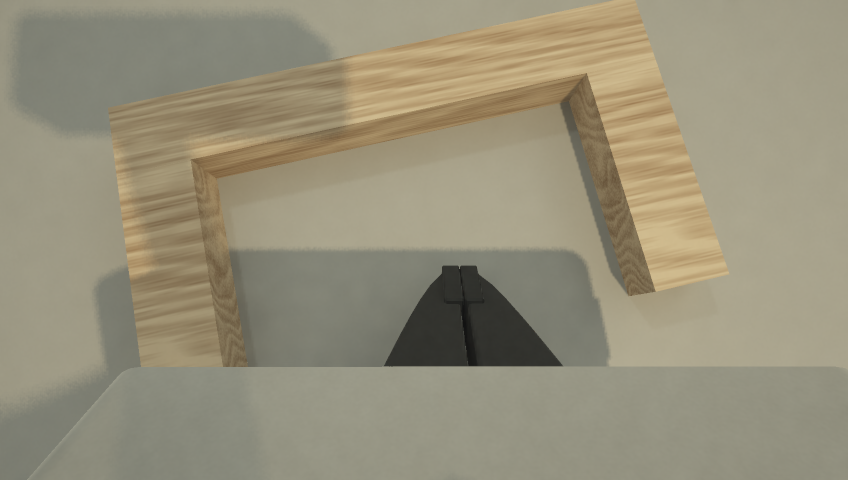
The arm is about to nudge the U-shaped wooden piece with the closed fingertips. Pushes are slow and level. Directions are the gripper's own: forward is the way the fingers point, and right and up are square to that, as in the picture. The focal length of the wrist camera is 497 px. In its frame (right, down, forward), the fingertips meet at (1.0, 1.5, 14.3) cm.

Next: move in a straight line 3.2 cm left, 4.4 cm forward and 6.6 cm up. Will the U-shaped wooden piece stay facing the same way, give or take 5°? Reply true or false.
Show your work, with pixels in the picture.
The push goes from (458, 292) to (355, 41).
In the picture, it goes mostly up.
The center of mass is at (400, 155).
The push's line passes through the center of mass.
Pushing up, through the center of mass, slides it with almost no turn.
Answer: true
